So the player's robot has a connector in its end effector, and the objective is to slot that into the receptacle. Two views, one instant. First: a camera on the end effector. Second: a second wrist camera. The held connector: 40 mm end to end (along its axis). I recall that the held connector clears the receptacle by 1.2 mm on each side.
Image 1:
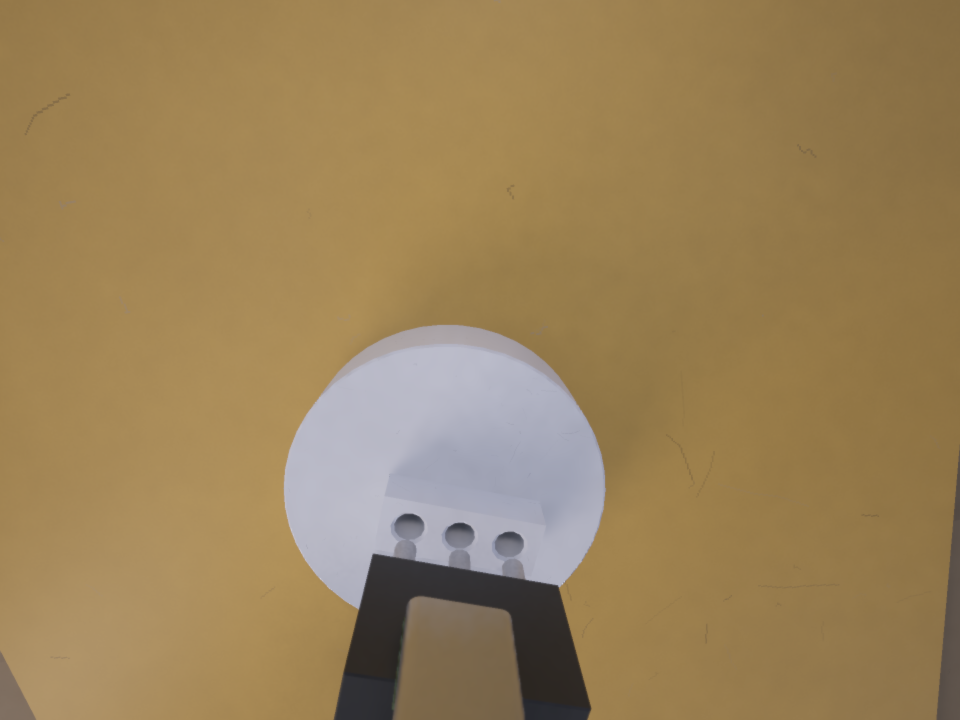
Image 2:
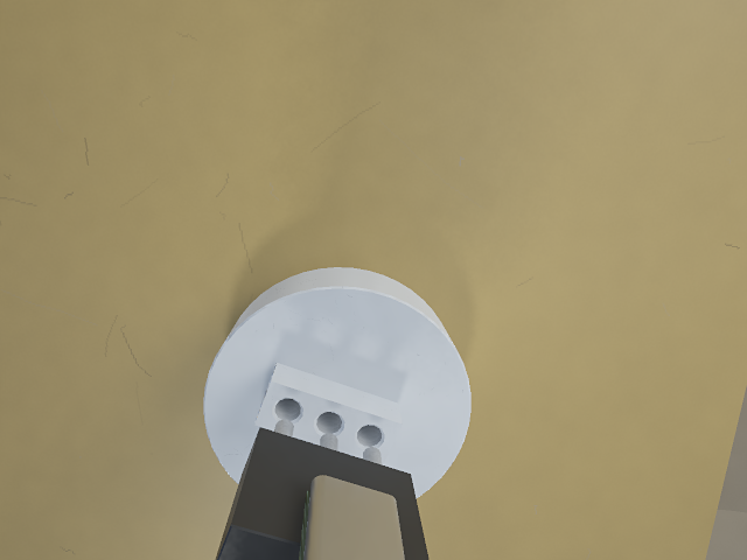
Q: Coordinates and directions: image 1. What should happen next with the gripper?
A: It's lined up and straight, so slide it straight in.
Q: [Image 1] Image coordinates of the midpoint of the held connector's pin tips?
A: (459, 558)
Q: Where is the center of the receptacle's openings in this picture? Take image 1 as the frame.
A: (459, 537)
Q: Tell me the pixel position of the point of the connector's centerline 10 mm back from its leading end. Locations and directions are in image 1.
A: (459, 589)
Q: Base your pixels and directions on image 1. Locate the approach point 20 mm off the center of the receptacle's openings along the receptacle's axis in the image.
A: (460, 597)
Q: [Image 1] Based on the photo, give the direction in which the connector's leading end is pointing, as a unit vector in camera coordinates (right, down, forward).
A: [-0.04, -0.27, 0.96]
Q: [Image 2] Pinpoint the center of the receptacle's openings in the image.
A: (329, 424)
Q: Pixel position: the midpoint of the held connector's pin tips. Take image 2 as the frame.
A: (328, 441)
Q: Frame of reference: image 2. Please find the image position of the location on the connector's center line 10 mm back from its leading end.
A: (327, 467)
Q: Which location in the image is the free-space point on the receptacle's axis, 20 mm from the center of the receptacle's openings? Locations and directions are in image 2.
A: (326, 474)
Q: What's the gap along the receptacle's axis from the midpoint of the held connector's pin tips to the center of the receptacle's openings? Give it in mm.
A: 7.6 mm
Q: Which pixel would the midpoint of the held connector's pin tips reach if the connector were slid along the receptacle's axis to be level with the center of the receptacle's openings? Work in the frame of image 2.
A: (329, 424)
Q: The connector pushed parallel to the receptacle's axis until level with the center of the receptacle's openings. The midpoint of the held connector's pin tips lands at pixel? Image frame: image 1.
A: (459, 538)
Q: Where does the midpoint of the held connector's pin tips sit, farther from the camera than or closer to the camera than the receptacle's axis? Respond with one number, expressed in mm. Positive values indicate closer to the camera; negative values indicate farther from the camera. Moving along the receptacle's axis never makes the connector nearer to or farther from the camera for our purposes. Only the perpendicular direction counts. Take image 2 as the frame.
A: 0.2
